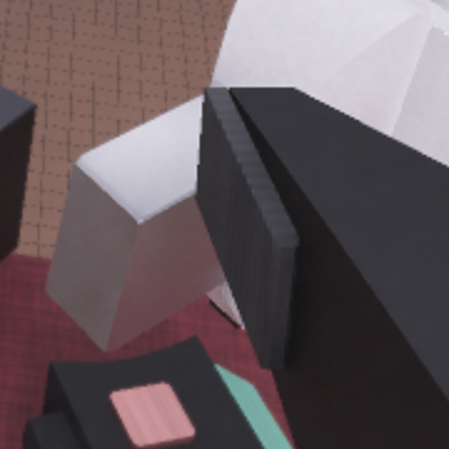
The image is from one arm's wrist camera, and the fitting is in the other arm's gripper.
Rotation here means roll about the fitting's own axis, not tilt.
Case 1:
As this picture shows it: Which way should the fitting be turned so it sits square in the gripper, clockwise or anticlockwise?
Anticlockwise
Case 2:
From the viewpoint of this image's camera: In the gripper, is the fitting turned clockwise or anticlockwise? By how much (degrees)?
5° clockwise
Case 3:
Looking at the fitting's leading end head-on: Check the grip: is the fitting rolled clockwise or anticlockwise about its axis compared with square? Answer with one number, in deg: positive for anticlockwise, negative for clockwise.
-5
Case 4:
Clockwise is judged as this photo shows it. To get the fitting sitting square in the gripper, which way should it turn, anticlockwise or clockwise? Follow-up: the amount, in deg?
5° anticlockwise
